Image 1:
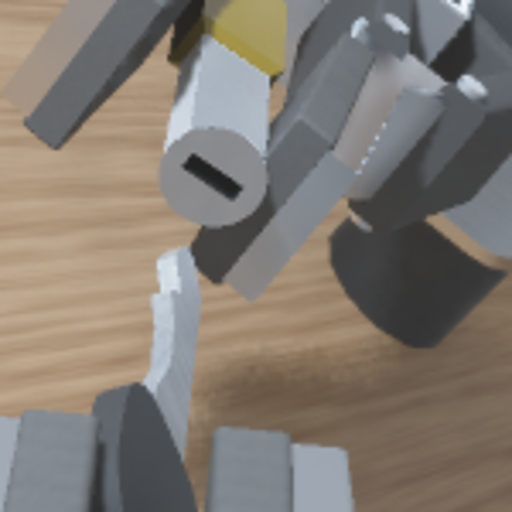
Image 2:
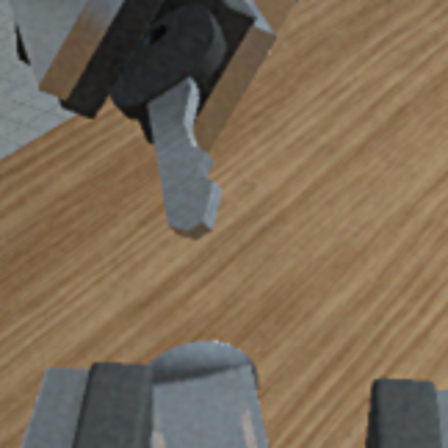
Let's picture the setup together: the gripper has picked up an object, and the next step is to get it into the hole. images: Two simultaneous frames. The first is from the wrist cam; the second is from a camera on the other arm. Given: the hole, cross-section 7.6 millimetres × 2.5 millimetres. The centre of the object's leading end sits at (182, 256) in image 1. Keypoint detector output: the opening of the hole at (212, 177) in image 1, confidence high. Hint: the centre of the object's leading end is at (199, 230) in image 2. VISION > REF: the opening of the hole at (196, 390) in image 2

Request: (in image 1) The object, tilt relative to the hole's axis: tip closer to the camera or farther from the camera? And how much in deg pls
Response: 0.1° closer

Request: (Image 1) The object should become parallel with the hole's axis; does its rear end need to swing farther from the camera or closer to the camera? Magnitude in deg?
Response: 0.1° closer

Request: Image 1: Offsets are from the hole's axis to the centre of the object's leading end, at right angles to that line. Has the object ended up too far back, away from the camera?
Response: No

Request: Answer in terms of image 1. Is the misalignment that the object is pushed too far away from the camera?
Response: No

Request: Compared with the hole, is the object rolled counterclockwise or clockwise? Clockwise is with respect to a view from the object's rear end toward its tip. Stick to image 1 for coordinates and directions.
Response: Clockwise

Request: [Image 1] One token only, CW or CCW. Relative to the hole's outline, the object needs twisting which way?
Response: CCW

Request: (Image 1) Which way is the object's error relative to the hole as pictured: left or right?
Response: Left

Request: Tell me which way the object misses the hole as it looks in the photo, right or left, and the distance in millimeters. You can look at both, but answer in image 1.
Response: Left, 2.2 millimeters

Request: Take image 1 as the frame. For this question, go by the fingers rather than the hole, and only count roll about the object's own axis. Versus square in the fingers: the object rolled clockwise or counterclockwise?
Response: Counterclockwise

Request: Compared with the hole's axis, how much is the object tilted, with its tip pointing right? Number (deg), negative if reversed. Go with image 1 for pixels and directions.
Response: -0.1

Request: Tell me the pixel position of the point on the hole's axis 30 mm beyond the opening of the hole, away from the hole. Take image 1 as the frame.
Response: (196, 321)

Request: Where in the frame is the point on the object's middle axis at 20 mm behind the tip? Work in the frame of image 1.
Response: (166, 373)

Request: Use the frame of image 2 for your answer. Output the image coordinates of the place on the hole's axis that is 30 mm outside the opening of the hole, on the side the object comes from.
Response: (166, 206)

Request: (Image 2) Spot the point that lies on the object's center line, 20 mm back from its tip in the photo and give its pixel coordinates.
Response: (180, 134)

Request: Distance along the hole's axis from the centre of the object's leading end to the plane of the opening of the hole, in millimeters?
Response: 23.1 mm

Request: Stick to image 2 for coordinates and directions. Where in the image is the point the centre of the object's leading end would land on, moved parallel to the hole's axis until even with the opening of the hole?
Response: (228, 376)

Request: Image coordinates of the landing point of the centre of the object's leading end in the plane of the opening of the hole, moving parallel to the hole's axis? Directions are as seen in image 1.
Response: (197, 153)
